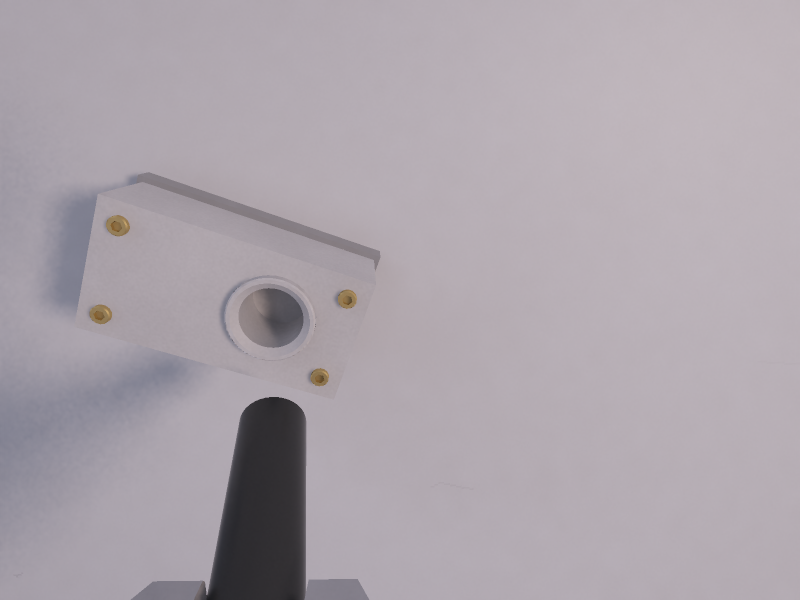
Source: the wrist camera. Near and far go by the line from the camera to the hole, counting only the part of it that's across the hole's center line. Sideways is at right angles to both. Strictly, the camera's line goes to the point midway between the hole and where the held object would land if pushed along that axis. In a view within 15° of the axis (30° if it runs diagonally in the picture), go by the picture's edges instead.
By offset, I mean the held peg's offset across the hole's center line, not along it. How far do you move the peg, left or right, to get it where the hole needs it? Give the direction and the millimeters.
9 mm left

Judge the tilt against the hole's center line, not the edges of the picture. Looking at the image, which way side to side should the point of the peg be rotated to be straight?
Right

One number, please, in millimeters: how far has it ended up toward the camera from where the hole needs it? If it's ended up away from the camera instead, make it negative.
-16 mm

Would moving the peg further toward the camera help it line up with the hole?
Yes

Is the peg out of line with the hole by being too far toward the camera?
No

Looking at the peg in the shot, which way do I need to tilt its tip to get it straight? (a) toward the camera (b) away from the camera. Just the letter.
b
